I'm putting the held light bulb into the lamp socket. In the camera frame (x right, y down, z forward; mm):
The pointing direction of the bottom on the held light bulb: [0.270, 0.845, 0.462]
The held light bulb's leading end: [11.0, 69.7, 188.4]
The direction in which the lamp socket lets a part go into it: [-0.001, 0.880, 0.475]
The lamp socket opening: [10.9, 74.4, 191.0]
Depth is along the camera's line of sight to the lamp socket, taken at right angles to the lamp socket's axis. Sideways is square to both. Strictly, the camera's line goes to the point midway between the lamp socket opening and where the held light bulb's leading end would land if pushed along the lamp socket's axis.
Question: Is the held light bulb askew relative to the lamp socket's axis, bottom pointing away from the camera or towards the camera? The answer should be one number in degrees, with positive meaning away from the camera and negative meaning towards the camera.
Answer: 2

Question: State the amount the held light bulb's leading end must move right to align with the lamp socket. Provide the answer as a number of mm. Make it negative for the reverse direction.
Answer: -0.1

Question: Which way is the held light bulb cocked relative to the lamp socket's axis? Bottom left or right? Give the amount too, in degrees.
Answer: 16° right
